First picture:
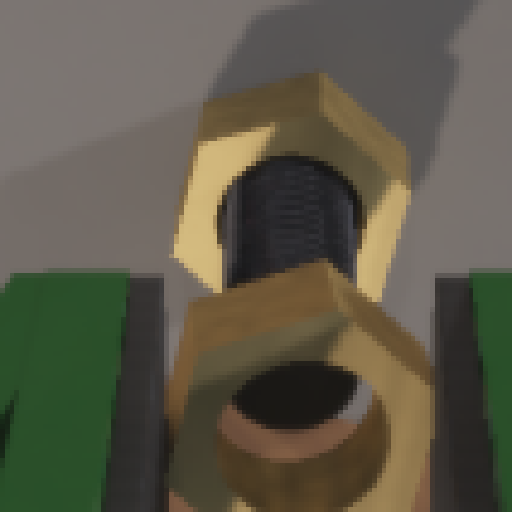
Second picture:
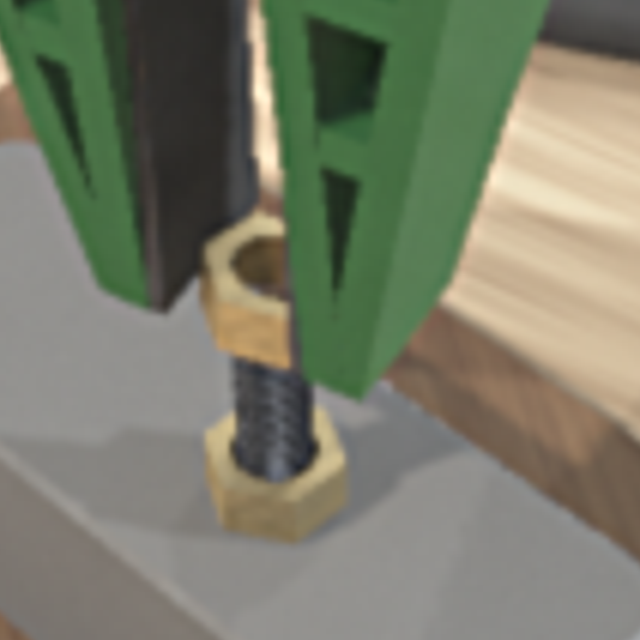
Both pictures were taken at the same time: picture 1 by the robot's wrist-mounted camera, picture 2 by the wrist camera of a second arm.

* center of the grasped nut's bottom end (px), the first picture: [290, 383]
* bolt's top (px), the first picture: [289, 371]
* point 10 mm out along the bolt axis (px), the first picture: [288, 505]
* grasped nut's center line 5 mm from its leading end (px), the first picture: [303, 440]
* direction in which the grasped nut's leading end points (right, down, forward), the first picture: [-0.10, -0.30, 0.95]
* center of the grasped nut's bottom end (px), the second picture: [270, 317]
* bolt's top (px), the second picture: [271, 323]
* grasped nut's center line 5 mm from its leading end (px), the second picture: [277, 268]
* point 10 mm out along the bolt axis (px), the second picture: [268, 223]
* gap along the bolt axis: 0.8 mm
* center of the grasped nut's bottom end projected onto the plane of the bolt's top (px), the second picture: [270, 324]
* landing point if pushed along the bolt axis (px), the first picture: [290, 374]
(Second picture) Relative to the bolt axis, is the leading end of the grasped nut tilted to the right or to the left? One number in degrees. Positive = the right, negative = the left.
-7
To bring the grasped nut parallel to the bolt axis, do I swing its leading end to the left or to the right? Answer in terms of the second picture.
right
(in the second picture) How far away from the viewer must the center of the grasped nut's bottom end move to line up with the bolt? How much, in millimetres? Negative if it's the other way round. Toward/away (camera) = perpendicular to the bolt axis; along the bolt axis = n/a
+0.1
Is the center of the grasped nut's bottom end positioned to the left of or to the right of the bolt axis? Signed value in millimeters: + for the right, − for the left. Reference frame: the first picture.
0.0
